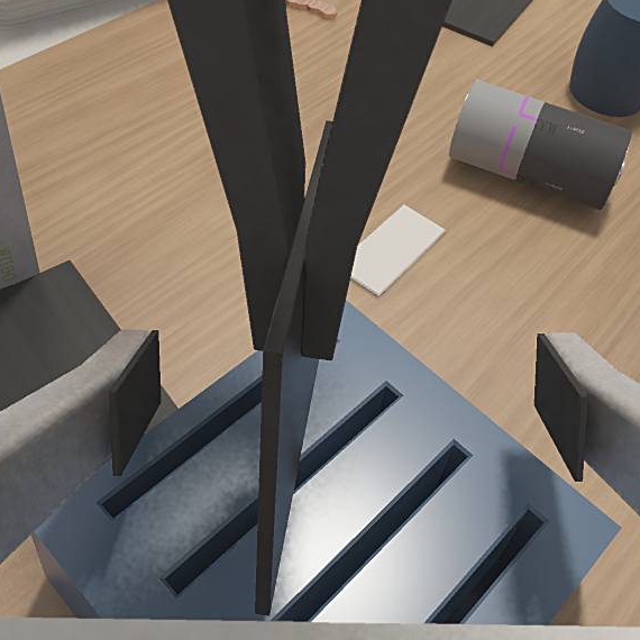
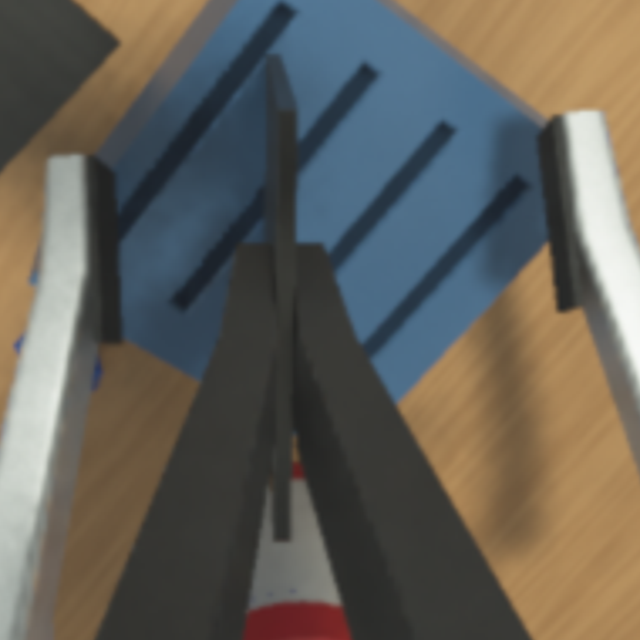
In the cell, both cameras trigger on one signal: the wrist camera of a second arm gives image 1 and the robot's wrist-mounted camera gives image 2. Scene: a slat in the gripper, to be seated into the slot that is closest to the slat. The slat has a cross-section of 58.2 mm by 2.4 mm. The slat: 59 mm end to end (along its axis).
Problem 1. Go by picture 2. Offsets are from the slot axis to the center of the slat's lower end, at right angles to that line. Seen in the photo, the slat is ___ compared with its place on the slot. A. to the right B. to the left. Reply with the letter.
B
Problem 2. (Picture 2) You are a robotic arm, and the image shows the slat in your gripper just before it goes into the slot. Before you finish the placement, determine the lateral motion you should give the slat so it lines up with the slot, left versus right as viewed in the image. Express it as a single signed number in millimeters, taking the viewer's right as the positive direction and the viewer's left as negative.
+1 mm
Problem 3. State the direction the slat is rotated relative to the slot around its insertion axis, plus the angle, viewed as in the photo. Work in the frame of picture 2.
counterclockwise, 36°
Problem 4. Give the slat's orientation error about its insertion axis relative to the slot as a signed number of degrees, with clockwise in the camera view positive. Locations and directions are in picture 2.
-36°
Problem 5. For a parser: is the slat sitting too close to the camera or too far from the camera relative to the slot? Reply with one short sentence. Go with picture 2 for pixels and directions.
It is too far from the camera.
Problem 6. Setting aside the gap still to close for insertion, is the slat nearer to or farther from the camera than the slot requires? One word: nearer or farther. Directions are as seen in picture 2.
farther
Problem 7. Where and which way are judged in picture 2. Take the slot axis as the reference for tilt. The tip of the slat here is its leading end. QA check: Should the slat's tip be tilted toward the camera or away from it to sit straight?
The tip should be tilted 10° toward the camera.
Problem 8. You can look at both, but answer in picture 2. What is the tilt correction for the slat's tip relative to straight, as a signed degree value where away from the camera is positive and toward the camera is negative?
-10°
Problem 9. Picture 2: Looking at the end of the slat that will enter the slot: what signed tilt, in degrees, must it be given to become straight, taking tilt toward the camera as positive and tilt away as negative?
10°
